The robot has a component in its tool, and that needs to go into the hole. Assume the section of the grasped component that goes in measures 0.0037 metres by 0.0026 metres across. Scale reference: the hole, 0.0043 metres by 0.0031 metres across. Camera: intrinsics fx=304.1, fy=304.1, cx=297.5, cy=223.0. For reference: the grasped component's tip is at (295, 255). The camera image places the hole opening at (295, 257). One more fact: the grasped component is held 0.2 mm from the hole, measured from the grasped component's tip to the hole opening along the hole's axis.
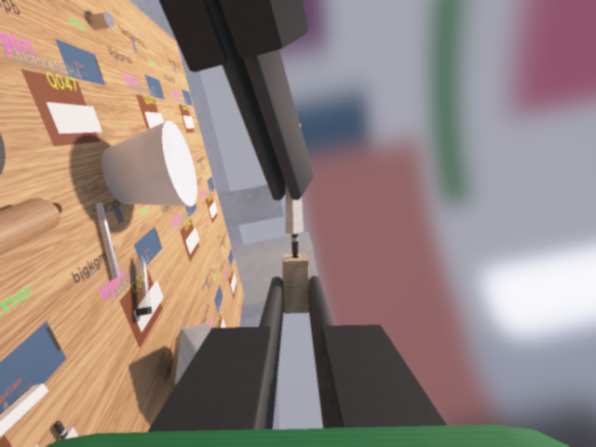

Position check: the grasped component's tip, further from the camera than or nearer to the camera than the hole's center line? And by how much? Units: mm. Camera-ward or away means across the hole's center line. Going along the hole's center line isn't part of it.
1.4 mm further
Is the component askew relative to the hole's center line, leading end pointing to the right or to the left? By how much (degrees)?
1° right
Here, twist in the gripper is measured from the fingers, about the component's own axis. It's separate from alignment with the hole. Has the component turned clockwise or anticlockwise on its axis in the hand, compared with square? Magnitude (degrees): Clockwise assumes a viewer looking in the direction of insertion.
Hard to tell from this view: probably between 22° clockwise and 35° anticlockwise. I'd look again from closer, or from another side.
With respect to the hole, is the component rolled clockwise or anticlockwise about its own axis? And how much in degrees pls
Hard to tell from this view: probably between 74° clockwise and 18° clockwise. A closer look or another angle would help.
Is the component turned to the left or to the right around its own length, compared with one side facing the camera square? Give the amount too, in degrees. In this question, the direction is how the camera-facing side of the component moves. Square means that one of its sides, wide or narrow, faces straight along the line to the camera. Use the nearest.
Can't tell exactly from this view: somewhere between 47° left and 10° right. I'd look again from closer, or from another side.
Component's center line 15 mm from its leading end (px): (294, 223)
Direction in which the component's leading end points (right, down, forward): [0.02, 1.00, 0.08]
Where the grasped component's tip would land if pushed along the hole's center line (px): (295, 256)
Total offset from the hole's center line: 1.4 mm
